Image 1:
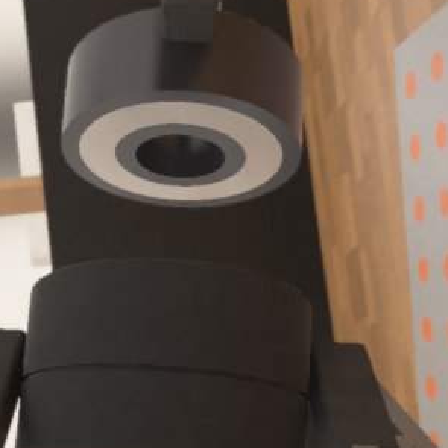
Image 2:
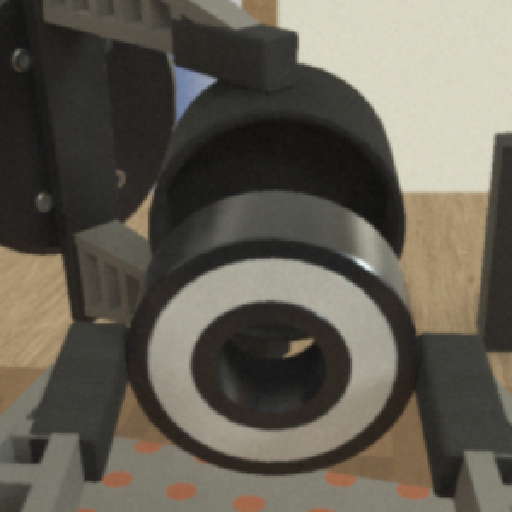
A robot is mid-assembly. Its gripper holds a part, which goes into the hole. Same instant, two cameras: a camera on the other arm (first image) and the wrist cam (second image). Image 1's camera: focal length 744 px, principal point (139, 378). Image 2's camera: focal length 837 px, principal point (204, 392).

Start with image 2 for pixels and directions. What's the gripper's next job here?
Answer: It's lined up and straight, so slide it straight in.
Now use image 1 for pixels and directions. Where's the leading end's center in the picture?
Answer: (179, 157)
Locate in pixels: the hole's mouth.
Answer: (169, 305)
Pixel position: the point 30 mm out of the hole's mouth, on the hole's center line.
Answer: (181, 139)
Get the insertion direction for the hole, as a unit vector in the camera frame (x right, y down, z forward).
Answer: [-0.07, 0.98, -0.19]
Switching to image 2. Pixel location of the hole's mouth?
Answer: (275, 237)
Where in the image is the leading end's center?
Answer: (272, 316)
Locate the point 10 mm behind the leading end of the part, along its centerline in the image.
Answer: (270, 353)
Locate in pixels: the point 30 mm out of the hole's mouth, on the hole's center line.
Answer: (271, 328)
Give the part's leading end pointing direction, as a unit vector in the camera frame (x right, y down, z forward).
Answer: [0.08, -0.60, 0.79]
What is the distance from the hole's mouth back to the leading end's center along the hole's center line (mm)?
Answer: 26.7 mm
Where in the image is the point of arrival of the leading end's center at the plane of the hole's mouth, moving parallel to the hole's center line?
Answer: (275, 237)
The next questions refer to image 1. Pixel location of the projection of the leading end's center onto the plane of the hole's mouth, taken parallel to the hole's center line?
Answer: (169, 305)
